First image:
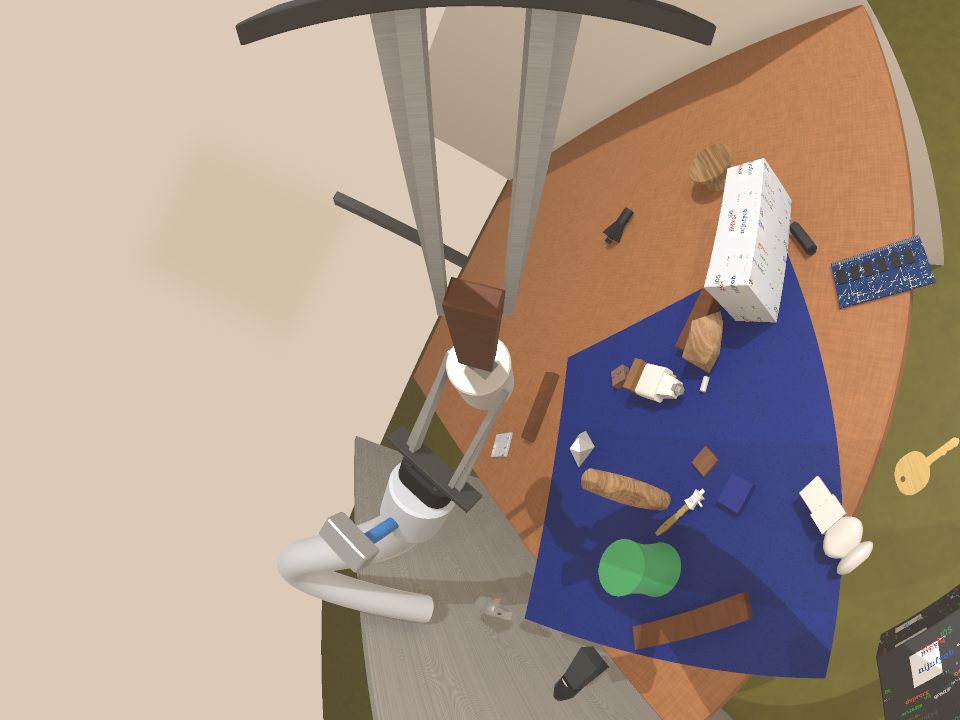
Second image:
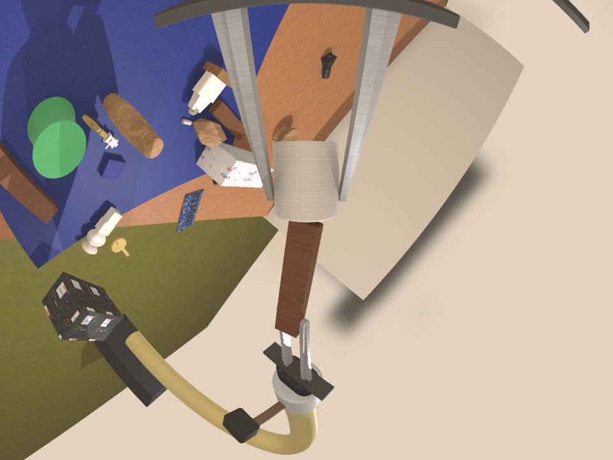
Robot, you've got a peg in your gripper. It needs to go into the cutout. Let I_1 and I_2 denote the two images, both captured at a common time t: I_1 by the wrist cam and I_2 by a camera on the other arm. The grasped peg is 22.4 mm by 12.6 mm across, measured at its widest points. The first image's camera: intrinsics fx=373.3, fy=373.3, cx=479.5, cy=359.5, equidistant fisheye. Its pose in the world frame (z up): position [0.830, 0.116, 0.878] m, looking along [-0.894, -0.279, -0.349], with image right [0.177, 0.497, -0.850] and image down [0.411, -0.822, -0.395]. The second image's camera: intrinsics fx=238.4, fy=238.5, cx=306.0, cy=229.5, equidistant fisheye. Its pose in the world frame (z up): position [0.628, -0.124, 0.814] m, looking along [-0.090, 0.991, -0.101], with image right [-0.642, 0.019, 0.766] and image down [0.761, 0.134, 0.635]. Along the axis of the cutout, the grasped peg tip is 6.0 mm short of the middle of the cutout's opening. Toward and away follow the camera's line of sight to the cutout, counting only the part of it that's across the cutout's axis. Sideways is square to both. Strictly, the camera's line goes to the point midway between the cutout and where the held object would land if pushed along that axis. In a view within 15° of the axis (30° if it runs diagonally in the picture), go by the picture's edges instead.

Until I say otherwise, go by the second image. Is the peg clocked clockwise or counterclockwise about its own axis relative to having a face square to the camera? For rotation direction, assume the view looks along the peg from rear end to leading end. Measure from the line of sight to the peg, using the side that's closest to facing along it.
Counterclockwise
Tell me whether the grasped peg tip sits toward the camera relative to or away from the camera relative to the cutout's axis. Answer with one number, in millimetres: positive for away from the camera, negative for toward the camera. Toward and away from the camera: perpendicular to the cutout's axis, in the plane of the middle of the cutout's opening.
0.0
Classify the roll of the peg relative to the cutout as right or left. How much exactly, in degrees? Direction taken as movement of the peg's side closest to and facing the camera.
Left, 24°
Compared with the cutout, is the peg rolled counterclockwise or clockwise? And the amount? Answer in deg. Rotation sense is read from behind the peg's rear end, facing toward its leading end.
Counterclockwise, 24°
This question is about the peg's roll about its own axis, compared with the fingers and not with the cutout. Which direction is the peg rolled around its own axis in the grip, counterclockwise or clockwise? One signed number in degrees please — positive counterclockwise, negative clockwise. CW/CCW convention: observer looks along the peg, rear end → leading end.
-16
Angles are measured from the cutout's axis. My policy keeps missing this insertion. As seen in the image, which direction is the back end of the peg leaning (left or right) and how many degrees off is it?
Left, 9 degrees
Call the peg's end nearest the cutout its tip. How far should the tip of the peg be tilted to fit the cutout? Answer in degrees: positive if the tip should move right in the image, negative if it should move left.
-9°
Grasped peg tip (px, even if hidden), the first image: [477, 359]
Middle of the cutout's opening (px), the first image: [478, 362]
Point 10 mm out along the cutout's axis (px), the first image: [476, 357]
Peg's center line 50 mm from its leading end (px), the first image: [476, 338]
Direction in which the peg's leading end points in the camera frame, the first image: [0.01, 0.22, 0.97]
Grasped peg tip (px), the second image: [306, 220]
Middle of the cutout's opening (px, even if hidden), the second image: [306, 212]
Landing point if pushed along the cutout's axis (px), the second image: [306, 212]
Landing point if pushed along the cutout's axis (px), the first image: [478, 362]
